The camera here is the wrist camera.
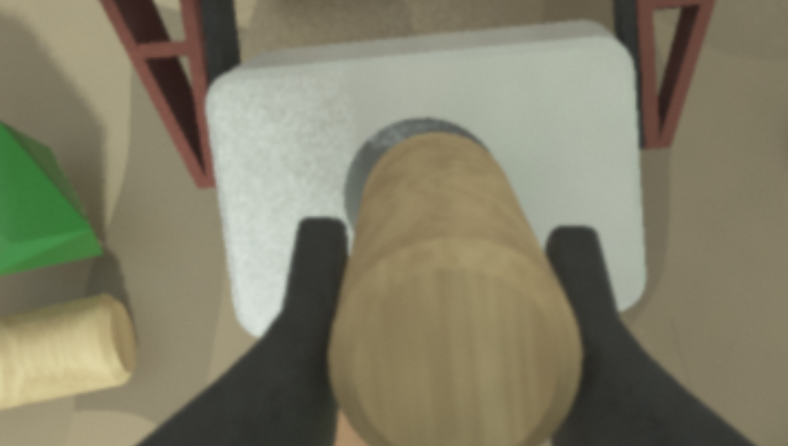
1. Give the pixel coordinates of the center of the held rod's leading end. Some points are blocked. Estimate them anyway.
(437, 205)
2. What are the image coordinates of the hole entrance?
(423, 197)
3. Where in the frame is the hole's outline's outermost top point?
(424, 117)
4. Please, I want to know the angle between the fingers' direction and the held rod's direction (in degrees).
16°
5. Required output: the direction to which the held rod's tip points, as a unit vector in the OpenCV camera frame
[0.00, -0.21, 0.98]
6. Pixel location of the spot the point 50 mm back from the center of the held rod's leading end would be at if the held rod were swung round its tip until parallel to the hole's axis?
(412, 326)
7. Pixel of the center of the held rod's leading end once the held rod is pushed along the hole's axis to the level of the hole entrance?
(439, 194)
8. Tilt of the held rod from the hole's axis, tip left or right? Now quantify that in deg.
Left, 4°
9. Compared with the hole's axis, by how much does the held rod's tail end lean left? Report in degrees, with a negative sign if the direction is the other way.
-4
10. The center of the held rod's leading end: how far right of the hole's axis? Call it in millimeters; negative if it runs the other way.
2.1
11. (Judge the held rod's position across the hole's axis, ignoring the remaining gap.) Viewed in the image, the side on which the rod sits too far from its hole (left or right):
Right
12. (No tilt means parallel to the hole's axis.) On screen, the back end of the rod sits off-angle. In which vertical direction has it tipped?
Up
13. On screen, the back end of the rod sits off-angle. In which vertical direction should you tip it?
Down
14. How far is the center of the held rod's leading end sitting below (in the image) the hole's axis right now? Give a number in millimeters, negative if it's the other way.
-0.4
